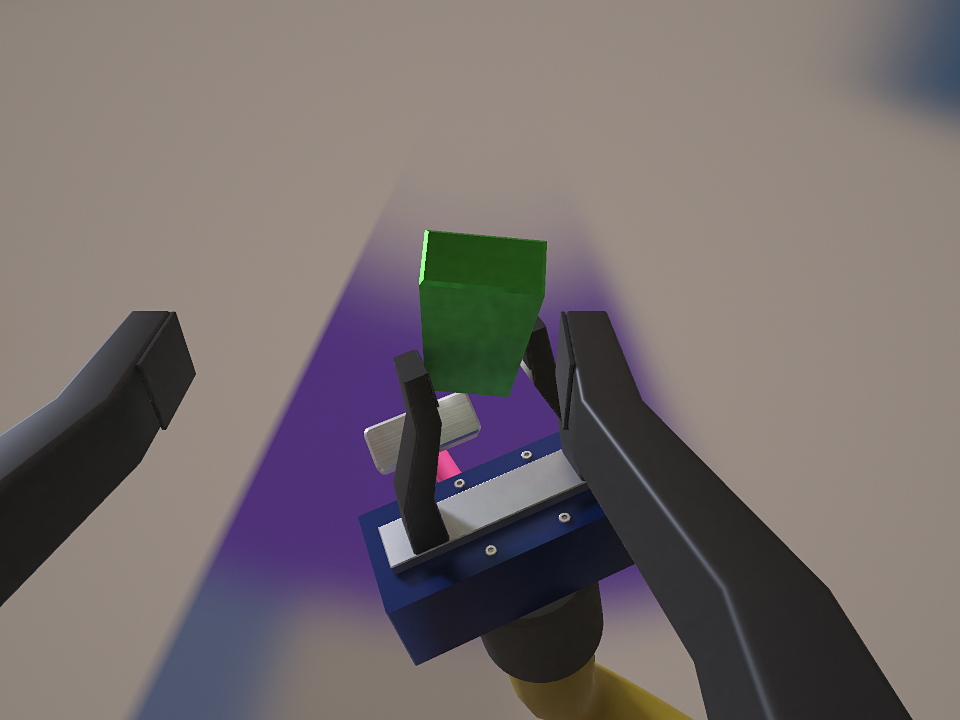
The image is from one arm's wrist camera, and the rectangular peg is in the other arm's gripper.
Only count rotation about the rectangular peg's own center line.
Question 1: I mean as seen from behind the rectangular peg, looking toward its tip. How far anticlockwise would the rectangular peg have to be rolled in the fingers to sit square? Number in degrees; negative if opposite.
-27
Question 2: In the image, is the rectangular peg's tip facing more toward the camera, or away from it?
toward
